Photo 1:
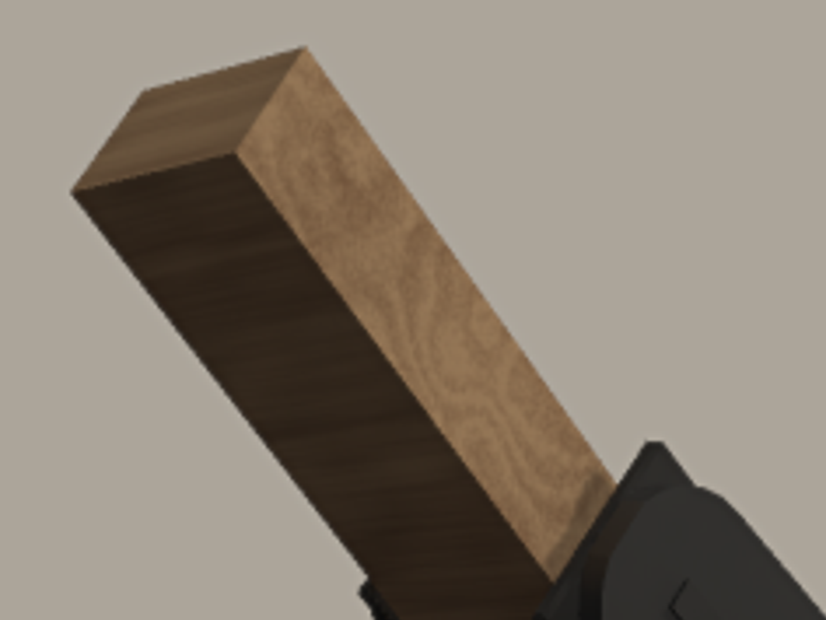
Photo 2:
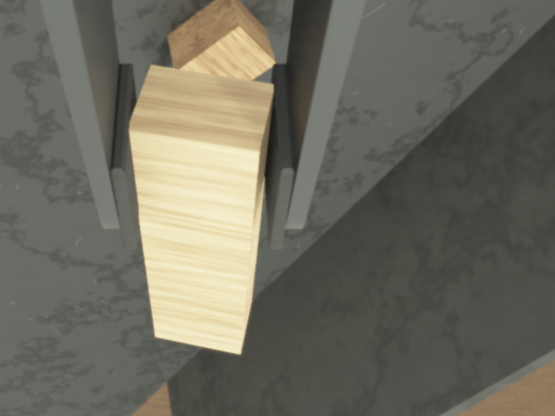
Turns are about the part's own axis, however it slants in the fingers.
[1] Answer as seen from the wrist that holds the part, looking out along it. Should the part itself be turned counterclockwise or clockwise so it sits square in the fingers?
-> counterclockwise
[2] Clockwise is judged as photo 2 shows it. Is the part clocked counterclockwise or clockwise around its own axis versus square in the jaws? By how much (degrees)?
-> 13° clockwise
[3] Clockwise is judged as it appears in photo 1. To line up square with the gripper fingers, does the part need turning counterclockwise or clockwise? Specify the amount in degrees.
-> 13° clockwise
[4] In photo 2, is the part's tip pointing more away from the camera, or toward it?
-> away
